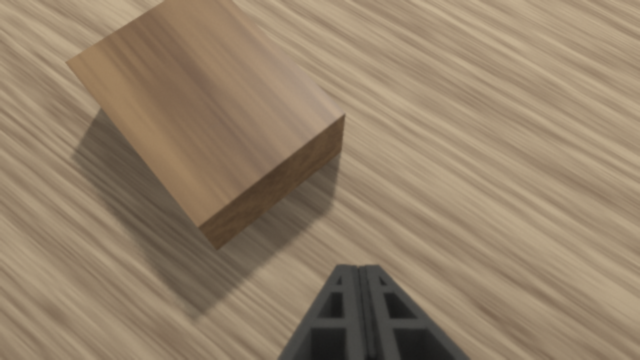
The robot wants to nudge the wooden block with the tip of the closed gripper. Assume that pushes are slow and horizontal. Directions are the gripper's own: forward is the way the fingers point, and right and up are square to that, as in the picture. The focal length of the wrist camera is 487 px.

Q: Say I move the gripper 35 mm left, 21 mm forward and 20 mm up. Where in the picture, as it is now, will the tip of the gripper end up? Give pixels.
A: (231, 168)

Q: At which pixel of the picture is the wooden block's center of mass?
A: (211, 109)

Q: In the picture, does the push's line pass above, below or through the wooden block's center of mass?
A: Below it

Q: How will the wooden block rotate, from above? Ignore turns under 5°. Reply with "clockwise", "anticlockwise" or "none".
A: clockwise
